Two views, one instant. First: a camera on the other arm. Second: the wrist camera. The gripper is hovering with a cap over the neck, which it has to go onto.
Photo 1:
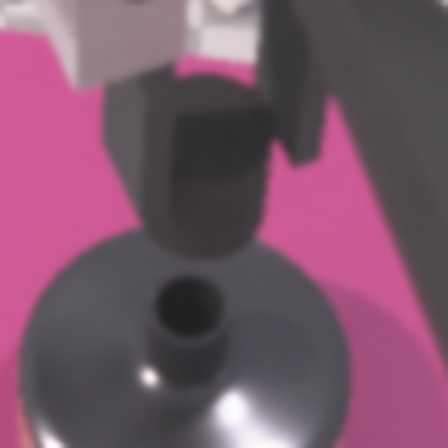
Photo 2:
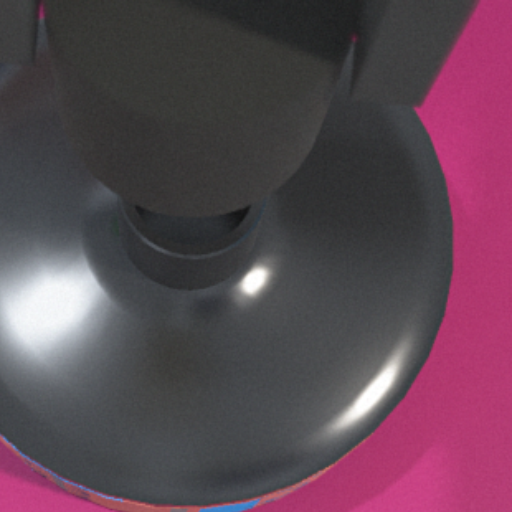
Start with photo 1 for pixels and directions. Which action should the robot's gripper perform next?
Shift the cap 1 mm toward the viewer. Then push it straight on.
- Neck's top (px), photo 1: (189, 306)
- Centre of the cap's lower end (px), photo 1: (200, 205)
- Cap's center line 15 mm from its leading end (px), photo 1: (205, 147)
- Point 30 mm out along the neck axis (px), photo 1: (198, 200)
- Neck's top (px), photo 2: (192, 184)
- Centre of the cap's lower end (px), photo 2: (191, 87)
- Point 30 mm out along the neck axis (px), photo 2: (208, 59)
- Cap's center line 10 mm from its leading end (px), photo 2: (197, 33)
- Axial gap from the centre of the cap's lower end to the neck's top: 27 mm
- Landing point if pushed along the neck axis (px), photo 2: (181, 193)
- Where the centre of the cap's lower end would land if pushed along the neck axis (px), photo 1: (193, 299)
